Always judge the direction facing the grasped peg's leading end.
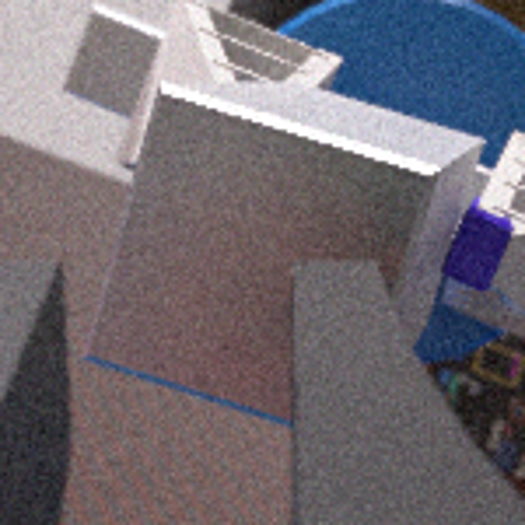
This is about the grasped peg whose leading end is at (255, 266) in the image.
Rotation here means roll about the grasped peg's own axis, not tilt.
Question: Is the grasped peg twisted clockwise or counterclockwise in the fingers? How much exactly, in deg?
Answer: counterclockwise, 6°
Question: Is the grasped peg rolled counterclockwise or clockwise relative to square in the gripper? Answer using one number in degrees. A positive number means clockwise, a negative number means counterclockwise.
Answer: -6
